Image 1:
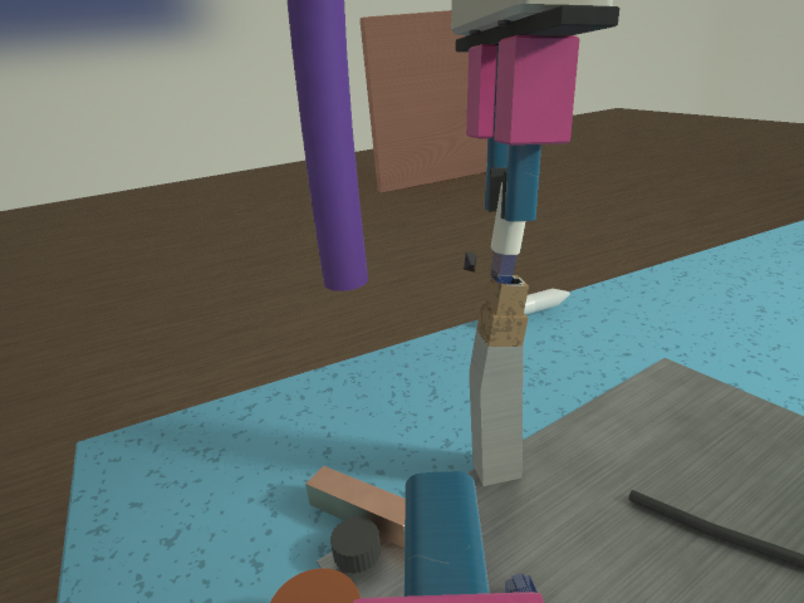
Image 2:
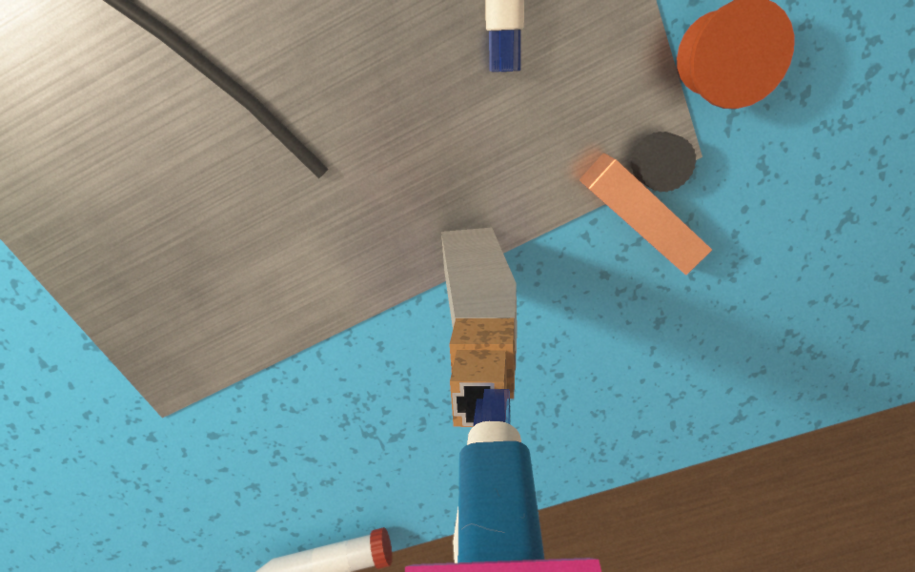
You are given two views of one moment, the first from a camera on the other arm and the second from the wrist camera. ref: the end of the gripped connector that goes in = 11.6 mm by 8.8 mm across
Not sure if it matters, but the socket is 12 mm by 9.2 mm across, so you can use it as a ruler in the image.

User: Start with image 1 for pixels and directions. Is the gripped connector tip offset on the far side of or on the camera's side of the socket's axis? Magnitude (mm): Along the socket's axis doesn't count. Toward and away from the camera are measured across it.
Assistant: camera's side, 1.9 mm

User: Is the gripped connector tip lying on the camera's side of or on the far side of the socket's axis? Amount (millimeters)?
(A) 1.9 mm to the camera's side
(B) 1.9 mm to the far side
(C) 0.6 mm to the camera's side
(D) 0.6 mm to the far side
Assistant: A

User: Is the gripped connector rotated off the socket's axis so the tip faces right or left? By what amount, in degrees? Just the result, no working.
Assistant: 0 deg
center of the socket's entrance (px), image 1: [509, 280]
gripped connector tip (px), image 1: [499, 279]
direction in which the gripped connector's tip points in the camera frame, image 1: [-0.10, 0.92, 0.39]
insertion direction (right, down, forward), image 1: [-0.10, 0.92, 0.39]
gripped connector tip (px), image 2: [497, 406]
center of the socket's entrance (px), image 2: [477, 404]
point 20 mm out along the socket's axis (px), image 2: [471, 456]
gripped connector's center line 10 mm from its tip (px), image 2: [495, 430]
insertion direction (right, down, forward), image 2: [0.11, -0.41, 0.90]
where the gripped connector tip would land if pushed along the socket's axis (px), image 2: [497, 406]
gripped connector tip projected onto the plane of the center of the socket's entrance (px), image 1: [499, 279]

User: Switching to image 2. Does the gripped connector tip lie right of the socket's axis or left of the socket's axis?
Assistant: right

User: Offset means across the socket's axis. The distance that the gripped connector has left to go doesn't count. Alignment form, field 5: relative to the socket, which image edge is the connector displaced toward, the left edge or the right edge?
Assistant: Right edge
